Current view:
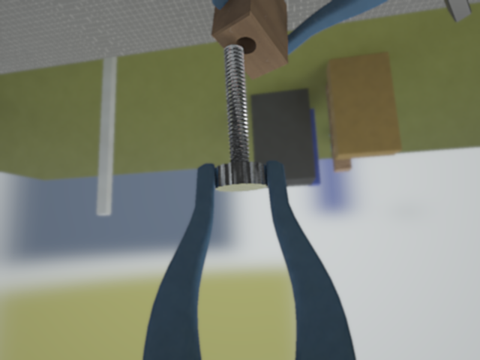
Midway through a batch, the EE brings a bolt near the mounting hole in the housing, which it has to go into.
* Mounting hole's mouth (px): (245, 45)
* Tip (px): (233, 50)
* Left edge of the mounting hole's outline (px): (235, 44)
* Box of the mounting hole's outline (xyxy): [235, 36, 256, 54]
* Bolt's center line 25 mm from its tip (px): (236, 108)
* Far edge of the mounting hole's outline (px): (245, 54)
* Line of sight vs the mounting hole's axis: 42.4 degrees
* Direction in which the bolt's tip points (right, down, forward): [-0.05, -0.98, 0.17]
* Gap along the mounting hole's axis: 2.5 mm
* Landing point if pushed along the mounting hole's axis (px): (233, 45)
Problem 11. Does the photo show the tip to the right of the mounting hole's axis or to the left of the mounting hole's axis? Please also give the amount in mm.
Left, 4.8 mm
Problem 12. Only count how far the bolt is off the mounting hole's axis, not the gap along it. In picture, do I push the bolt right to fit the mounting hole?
Yes
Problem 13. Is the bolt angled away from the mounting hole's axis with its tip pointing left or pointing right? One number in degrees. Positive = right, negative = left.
-6.8
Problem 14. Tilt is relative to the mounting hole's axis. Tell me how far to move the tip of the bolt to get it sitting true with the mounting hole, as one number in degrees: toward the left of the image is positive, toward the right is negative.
-6.8°
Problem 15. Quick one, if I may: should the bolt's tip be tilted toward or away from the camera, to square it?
Away
